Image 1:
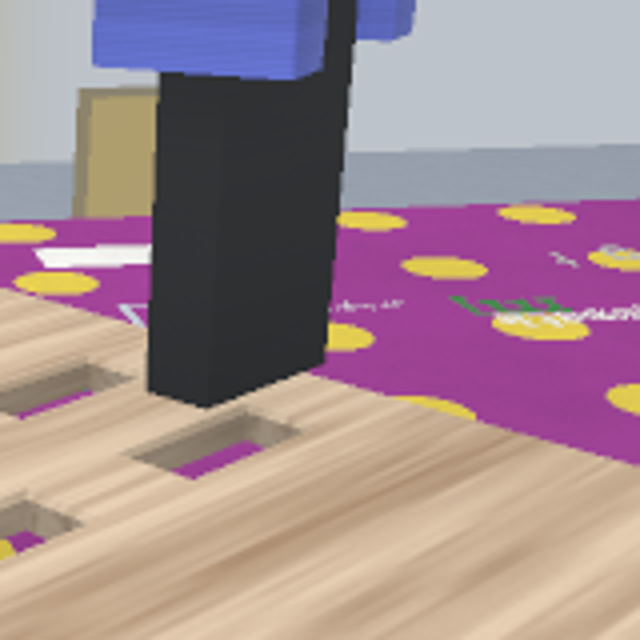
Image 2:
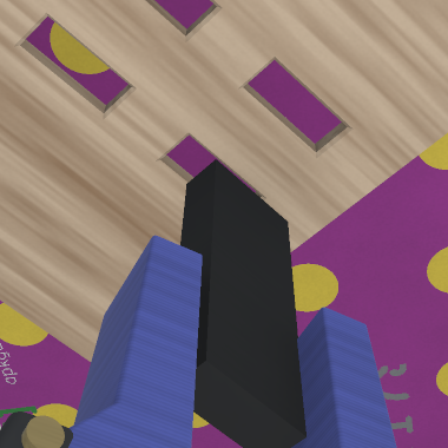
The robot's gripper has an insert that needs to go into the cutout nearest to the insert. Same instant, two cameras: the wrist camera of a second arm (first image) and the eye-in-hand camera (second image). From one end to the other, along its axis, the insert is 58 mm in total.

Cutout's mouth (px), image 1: [221, 439]
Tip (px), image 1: [236, 377]
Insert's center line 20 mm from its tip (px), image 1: [248, 204]
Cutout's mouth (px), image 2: [211, 180]
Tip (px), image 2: [237, 202]
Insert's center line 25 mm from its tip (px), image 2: [237, 277]
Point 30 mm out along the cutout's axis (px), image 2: [205, 269]
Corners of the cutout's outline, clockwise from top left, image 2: [160, 161], [188, 136], [261, 198], [233, 221]
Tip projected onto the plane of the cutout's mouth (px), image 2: [238, 188]
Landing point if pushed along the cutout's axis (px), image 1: [232, 421]

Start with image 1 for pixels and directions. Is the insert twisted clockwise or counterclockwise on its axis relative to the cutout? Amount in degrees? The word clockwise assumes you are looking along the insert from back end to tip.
1 degree clockwise

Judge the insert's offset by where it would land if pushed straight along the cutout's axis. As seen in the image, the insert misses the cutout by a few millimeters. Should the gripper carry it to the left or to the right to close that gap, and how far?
To the left, 1 mm

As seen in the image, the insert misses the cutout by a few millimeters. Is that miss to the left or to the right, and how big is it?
To the right, 1 mm

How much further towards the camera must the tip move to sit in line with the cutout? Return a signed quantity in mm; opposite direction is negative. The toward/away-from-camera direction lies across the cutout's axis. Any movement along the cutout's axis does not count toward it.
6

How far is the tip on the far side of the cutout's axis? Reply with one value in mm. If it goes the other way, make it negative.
6

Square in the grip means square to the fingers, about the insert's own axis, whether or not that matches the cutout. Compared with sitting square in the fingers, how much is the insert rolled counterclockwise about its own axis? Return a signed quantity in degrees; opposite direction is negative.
-17

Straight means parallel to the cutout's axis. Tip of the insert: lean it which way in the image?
Left
